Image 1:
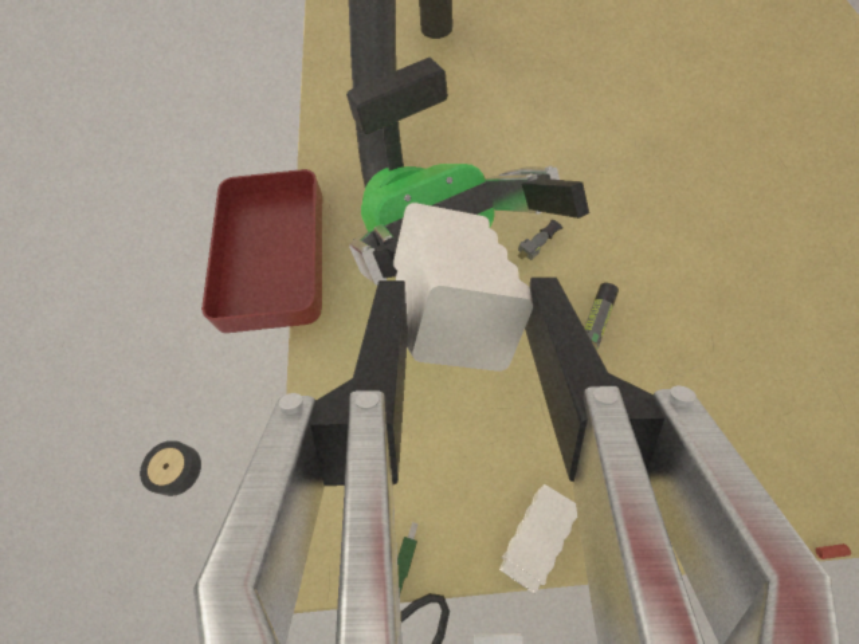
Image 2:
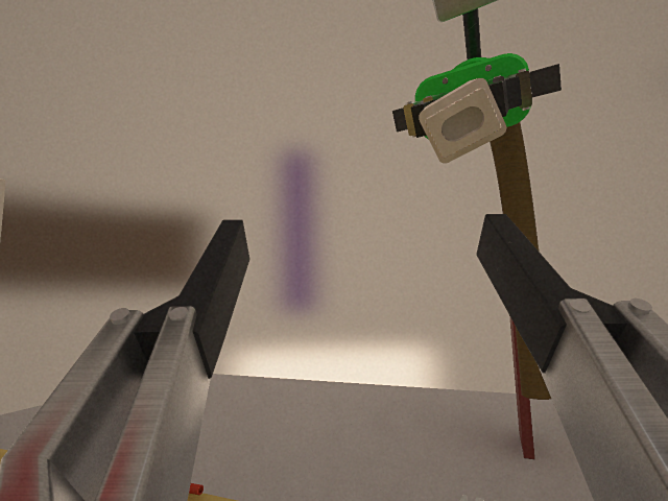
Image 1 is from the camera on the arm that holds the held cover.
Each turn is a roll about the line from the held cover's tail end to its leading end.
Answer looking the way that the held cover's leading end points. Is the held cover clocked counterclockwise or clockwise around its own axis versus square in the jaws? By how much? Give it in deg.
15 degrees clockwise

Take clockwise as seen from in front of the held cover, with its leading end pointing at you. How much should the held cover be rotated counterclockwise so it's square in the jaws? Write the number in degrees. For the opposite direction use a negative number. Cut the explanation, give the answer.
-15
